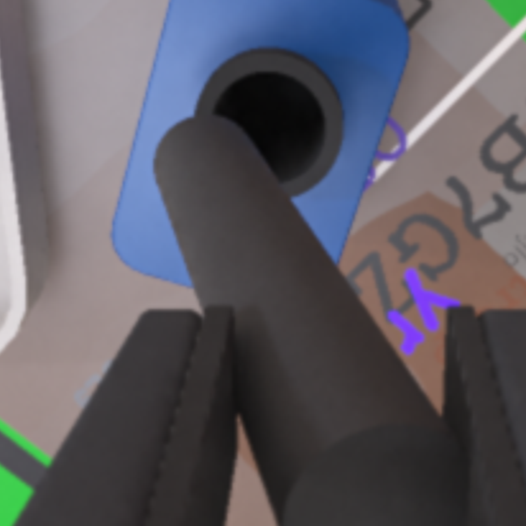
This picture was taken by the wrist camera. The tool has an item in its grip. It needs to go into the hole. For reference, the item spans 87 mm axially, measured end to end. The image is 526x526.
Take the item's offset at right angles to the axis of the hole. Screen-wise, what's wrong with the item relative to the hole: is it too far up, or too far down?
It's too far down on the screen.

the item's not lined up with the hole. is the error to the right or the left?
to the left

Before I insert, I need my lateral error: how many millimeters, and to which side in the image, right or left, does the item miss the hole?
7.4 mm, left

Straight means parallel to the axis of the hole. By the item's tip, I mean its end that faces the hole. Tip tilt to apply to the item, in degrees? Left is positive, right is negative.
-14°
